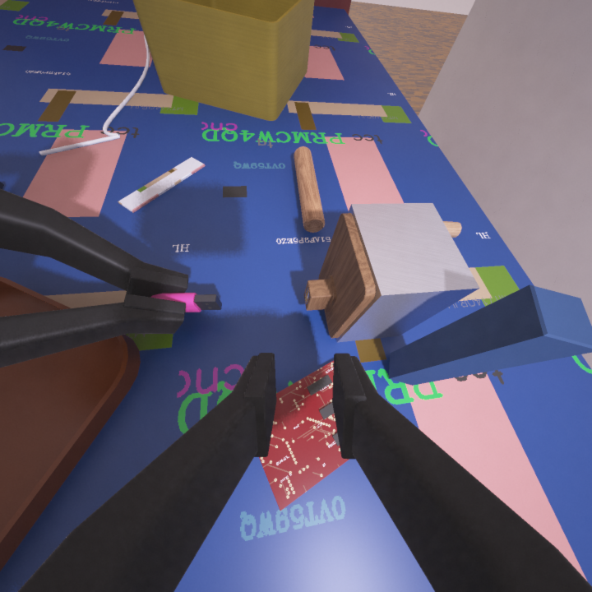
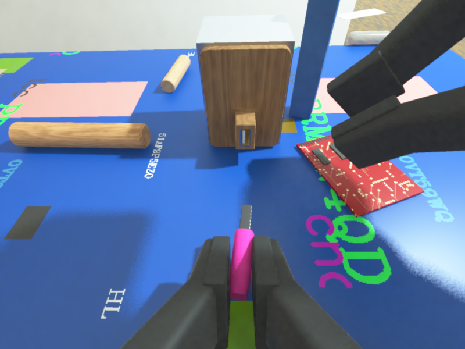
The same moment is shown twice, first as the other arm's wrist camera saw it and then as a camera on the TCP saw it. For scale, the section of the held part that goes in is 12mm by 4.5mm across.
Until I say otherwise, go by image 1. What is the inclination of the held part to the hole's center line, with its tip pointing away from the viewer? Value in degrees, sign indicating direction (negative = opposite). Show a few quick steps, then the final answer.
If it were straight, the held part would be seen about 101° from end-on
It's seen about 107° from end-on
Its tail end leans 107 - 101 = 6° away from the viewer, so its tip points toward the viewer
=> -6

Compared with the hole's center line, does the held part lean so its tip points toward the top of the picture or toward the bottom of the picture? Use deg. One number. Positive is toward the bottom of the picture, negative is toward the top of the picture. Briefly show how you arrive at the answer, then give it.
Tip at [219, 302]
10 mm back along its center line: [201, 302]
If it were straight, that would be at [201, 303]
The difference has a component of 1.0 px toward the top of the picture
At about 1.73 px/mm, that's 1.0 / 1.73 = 0.6 mm
Its tail end leans asin(0.6 / 10) = 3° that way, so its tip points toward the bottom of the picture
=> 3

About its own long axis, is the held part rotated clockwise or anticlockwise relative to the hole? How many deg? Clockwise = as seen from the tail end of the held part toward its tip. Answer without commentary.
0°

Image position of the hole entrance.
[307, 296]

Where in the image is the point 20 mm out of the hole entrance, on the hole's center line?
[274, 298]

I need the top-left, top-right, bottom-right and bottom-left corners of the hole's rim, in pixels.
[307, 287], [309, 295], [306, 303], [305, 297]

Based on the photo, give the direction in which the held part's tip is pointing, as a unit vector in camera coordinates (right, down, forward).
[1.00, -0.01, 0.03]

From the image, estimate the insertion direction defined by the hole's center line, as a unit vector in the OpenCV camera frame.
[0.99, -0.07, 0.14]

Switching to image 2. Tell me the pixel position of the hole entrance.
[245, 138]

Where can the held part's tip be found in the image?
[246, 211]

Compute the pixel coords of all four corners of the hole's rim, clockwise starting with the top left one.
[241, 129], [249, 129], [249, 145], [241, 145]

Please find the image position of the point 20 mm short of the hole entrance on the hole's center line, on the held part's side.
[245, 161]

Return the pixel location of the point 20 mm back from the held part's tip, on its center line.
[242, 254]

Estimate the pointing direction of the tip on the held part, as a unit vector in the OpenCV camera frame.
[0.12, -0.79, 0.60]

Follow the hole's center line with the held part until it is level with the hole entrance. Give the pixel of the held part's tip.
[245, 138]

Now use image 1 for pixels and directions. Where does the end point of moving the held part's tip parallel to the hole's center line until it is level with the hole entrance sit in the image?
[307, 296]

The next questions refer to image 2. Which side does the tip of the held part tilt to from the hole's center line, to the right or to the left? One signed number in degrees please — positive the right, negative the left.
6

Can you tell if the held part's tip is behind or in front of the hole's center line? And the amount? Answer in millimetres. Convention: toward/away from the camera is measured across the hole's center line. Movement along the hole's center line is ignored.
0.0 mm
